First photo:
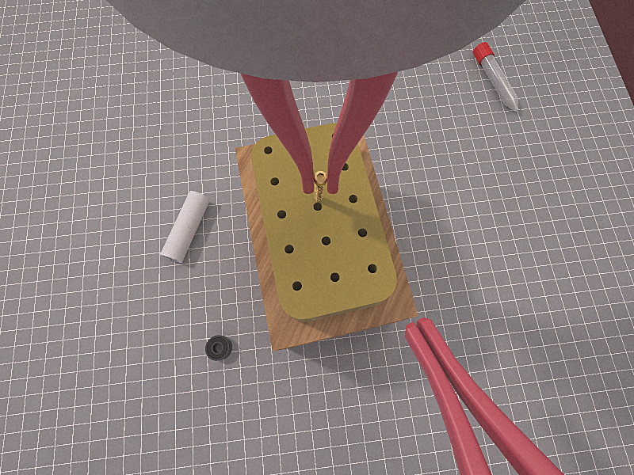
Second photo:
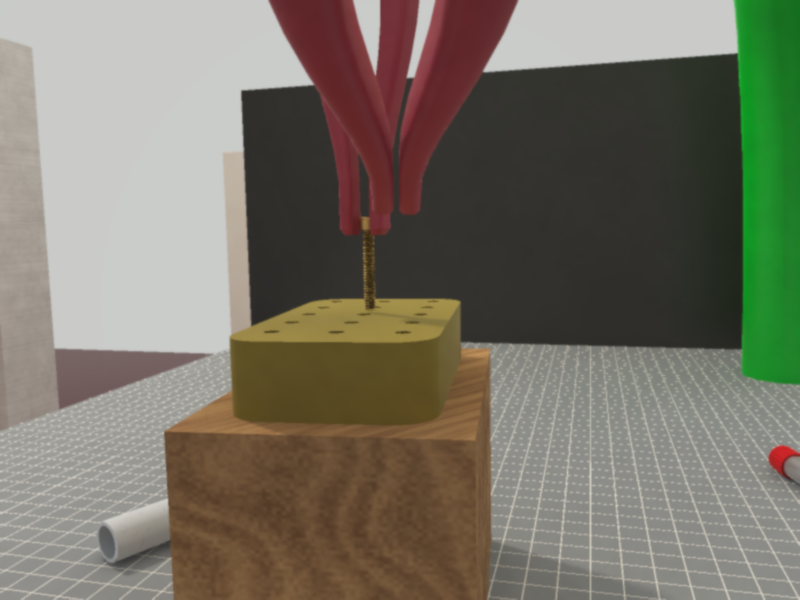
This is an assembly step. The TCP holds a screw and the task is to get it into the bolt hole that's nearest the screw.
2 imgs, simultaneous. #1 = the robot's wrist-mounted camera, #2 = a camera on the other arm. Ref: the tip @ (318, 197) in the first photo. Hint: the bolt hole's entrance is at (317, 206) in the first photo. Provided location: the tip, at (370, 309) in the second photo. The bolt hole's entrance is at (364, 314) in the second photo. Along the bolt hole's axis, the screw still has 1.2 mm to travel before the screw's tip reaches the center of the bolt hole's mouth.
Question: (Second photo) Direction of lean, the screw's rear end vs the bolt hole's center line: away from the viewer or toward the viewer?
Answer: toward

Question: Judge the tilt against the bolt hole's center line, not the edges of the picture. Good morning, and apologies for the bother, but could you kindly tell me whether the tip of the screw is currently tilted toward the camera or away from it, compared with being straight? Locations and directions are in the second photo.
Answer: Away

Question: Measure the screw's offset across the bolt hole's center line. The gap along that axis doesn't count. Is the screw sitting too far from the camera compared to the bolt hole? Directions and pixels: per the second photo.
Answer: Yes

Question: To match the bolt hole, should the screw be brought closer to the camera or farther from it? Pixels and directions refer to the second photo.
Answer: Closer
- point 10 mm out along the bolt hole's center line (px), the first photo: (317, 199)
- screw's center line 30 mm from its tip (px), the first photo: (320, 178)
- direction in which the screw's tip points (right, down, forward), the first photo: [-0.05, 0.19, 0.98]
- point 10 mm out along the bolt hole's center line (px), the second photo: (363, 285)
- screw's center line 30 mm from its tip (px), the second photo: (368, 222)
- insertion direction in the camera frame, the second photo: [0.02, 0.99, 0.11]
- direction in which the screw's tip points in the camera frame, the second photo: [0.01, 0.98, 0.21]
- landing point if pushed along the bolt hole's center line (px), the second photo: (370, 312)
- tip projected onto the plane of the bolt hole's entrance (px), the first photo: (318, 198)

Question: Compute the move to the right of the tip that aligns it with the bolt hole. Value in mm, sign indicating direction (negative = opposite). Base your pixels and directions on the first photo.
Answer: 0

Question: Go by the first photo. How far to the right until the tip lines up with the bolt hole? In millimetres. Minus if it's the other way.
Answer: 0
